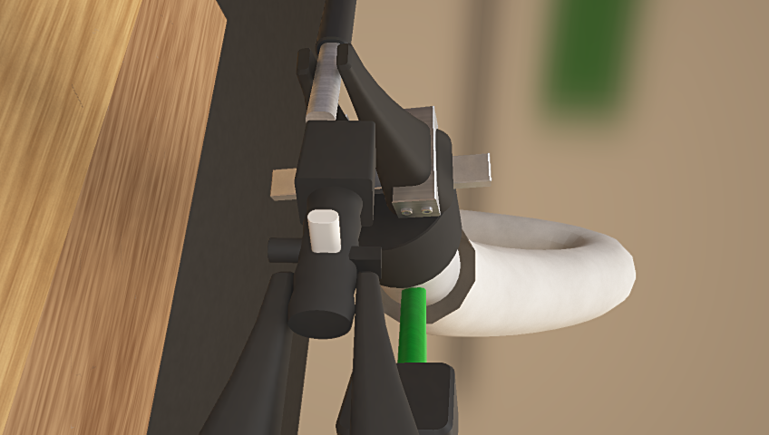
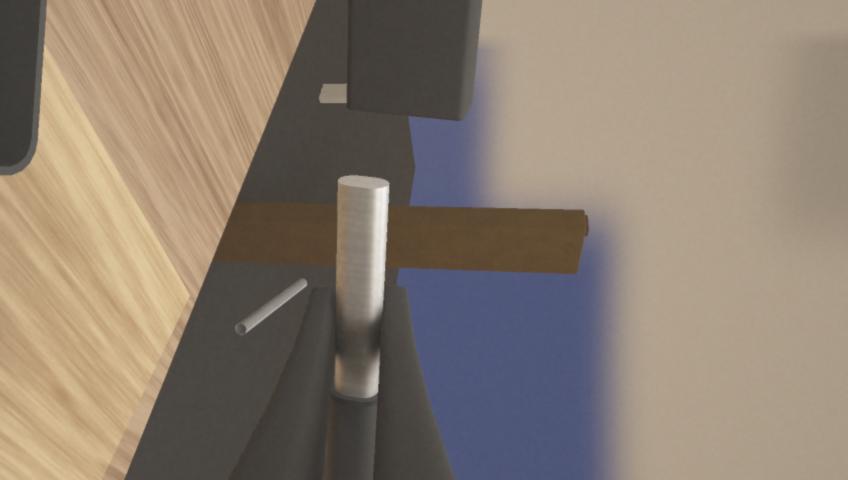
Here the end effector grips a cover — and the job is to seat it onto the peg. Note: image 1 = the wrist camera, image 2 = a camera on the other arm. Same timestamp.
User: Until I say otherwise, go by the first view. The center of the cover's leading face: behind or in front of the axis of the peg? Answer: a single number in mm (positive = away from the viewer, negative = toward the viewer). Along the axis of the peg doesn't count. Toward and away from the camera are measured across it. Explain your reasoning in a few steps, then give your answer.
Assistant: The first view: leading end at (342, 143), peg at (320, 120)
The second view: leading end at (412, 106), peg at (363, 181)
Let g be the gap along the axis, d the offset away from the first view's camera, and s the offset to the right in the first view
s ≈ 6.5 mm
In the first view it looks 4.7 mm out along the axis: 0.57 g + 0.82 d - 0.03 s = 4.7
In the second view it looks 11.6 mm out along the axis: 0.95 g - 0.28 d - 0.13 s = 11.6
Solving: g = 12.3 mm, d = -2.6 mm
Answer: -2.6
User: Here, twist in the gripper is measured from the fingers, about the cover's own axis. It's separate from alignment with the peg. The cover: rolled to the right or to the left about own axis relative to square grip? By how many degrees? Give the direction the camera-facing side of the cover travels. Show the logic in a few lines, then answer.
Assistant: Across its leading end, its midline runs from (308, 143) to (375, 144)
Square in the fingers, that would run from (308, 143) to (375, 144)
So it's rolled about 0°
Answer: 0 degrees
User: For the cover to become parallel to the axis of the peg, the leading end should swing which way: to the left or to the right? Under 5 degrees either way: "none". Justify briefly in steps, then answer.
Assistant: Leading end at (342, 143)
50 mm back along its center line: (322, 303)
If it were straight, that would be at (323, 303)
The difference has a component of 1.0 px to the left
At about 5.34 px/mm, that's 1.0 / 5.34 = 0.2 mm
Its tail end leans asin(0.2 / 50) = 0° that way
Answer: none
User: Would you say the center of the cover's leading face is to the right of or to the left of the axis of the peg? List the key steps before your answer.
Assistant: Leading end at (342, 143), peg at (320, 120)
Gap along the axis ≈ 12.3 mm
Pushed straight on, it lands at (345, 116)
Its miss has a component of 24.1 px to the right
Scale that way ≈ 3.72 px/mm
Offset = 24.1 / 3.72 = 6.5 mm
Answer: Right
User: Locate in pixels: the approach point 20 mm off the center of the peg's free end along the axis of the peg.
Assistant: (312, 166)
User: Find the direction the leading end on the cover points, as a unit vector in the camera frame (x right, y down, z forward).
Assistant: [0.02, -0.70, 0.72]
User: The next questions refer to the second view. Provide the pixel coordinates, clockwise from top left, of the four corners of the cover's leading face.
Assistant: (344, 109), (369, 93), (472, 104), (463, 122)
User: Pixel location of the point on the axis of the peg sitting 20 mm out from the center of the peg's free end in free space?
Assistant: (368, 50)
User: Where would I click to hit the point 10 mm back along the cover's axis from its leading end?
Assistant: (416, 37)
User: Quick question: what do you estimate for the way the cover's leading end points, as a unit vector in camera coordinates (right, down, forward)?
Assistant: [-0.07, 0.92, 0.39]
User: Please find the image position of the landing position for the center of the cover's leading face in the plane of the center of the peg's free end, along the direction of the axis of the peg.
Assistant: (407, 184)
